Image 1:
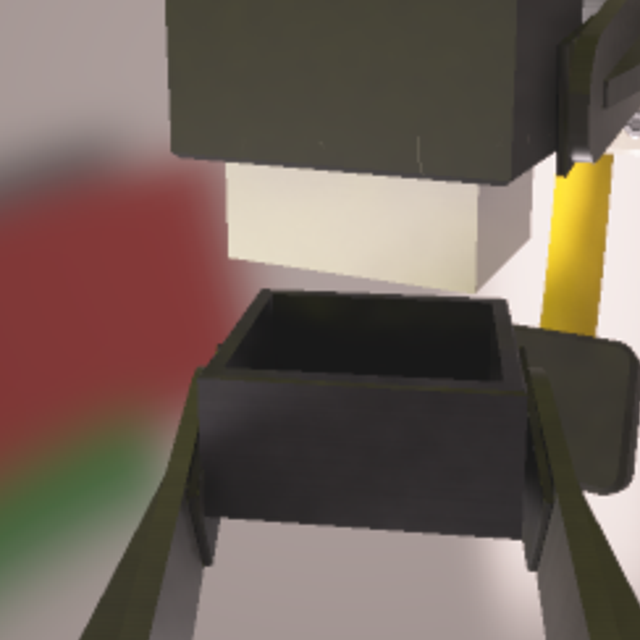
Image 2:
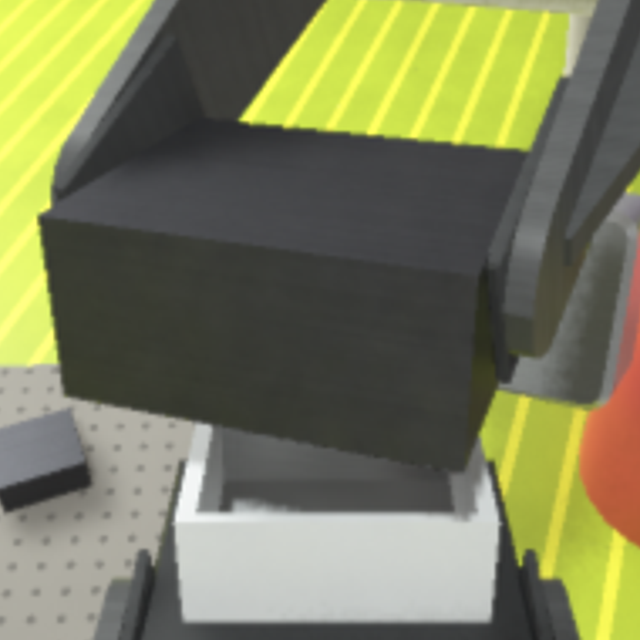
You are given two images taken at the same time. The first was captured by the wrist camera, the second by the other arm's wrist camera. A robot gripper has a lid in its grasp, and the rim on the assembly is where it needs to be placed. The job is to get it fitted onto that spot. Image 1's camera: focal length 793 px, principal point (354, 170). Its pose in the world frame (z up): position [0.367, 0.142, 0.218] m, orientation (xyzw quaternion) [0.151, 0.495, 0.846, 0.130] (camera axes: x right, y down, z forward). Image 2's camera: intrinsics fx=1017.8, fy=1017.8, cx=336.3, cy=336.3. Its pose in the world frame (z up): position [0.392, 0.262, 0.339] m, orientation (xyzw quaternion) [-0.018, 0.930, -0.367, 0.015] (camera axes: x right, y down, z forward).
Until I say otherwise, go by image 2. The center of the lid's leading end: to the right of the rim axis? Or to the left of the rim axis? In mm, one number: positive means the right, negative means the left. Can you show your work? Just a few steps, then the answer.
Leading end at (313, 353), rim at (336, 448)
Gap along the axis ≈ 10.2 mm
Pushed straight on, it lands at (314, 453)
Its miss has a component of 22.3 px to the left
Scale that way ≈ 11.18 px/mm
Offset = 22.3 / 11.18 = 2.0 mm
So: -2.0
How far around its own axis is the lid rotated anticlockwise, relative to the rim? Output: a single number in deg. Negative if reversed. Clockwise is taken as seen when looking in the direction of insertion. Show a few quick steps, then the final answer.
Across its leading end, its midline runs from (145, 325) to (500, 384)
Matched to the rim, that would run from (125, 353) to (501, 353)
So it's rolled about 19° clockwise
So: -19
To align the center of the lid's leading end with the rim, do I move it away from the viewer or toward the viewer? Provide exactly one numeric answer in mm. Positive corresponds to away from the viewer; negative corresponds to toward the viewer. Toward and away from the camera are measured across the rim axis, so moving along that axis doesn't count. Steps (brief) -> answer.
Image 2: leading end at (313, 353), rim at (336, 448)
Image 1: leading end at (371, 331), rim at (386, 247)
Let g be the gap along the axis, d the offset away from image 2's camera, and s the offset to the right in image 2
s ≈ -2.0 mm
In image 2 it looks 8.0 mm out along the axis: 0.83 g + 0.56 d + 0.01 s = 8.0
In image 1 it looks -1.5 mm across the axis (right is positive): -0.41 d + 0.91 s = -1.5
Solving: g = 10.2 mm, d = -0.8 mm
So: 0.8
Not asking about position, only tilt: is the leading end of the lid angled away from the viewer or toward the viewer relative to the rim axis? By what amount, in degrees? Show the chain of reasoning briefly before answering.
Leading end at (313, 353)
10 mm back along its center line: (312, 243)
If it were straight, that would be at (312, 243)
The difference has a component of 0.0 px toward the viewer
At about 4.86 px/mm, that's 0.0 / 4.86 = 0.0 mm
Its rear end leans asin(0.0 / 10) = 0° that way
So: 0 degrees
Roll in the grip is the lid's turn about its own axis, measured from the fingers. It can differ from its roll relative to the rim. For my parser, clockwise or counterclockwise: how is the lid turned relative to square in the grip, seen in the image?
counterclockwise
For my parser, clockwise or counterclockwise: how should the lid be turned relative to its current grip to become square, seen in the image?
clockwise
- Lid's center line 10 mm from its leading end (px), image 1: (371, 414)
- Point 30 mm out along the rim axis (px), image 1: (384, 500)
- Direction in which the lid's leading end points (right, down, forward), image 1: [0.00, -0.98, -0.18]
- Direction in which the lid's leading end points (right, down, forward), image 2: [0.00, 0.88, 0.47]
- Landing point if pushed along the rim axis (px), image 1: (372, 243)
